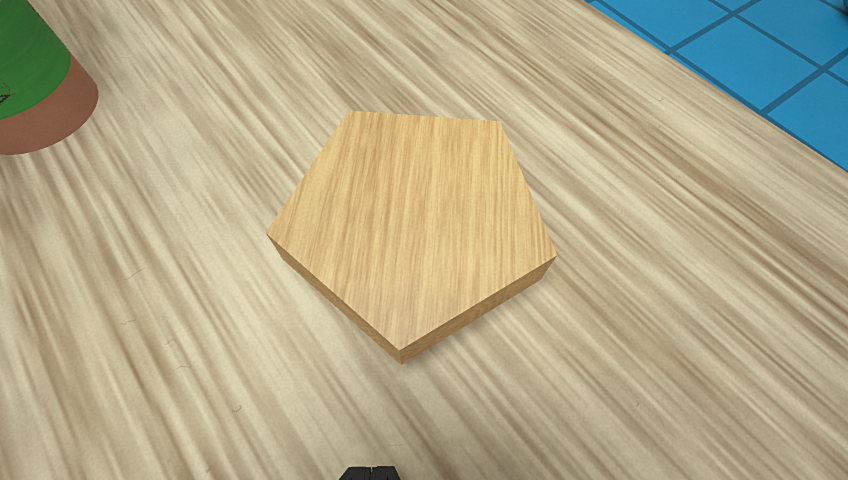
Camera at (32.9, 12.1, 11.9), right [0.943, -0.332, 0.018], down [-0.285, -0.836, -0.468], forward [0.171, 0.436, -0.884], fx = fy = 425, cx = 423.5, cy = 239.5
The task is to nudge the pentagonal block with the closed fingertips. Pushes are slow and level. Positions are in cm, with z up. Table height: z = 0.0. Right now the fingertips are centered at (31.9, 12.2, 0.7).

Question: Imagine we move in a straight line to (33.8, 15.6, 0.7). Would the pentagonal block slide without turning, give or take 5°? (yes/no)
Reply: yes
